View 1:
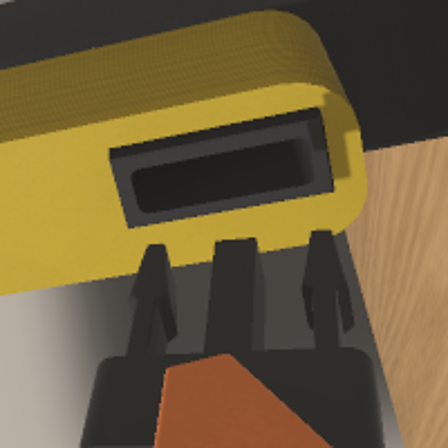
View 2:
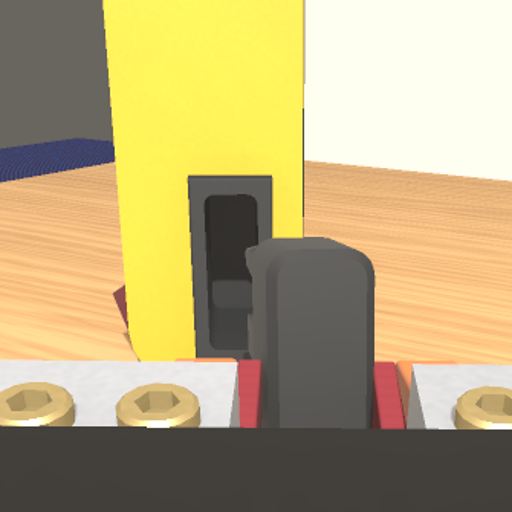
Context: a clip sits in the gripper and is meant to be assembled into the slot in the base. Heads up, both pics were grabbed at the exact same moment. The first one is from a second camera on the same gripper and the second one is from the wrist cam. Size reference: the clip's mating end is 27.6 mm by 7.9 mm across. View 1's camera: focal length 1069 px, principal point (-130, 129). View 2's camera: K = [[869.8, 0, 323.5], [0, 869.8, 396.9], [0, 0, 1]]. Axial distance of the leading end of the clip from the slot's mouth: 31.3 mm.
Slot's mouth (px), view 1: (221, 176)
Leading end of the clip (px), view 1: (240, 260)
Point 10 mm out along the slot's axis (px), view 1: (228, 210)
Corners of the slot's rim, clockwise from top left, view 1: (128, 171), (308, 135), (316, 183), (140, 215)
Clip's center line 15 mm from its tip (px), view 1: (236, 326)
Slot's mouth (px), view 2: (232, 275)
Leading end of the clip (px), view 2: (274, 331)
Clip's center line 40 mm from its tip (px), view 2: (317, 398)
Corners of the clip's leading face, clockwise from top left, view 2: (245, 247), (299, 246), (301, 410), (249, 412)
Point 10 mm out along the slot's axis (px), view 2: (232, 290)
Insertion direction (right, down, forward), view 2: [-0.09, -0.40, 0.91]
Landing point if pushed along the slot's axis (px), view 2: (267, 274)
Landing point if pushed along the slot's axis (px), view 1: (214, 145)
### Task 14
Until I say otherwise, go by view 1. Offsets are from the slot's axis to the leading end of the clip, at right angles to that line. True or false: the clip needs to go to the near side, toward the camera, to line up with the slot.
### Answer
False
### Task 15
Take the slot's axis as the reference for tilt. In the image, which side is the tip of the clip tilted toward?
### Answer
Right
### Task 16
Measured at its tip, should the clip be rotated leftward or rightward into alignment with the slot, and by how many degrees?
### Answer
Leftward, 8.8°
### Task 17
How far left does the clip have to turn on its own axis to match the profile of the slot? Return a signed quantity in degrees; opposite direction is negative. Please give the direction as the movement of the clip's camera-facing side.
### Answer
0.0
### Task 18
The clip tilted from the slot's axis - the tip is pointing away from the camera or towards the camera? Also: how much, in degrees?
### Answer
Away, 4.4°
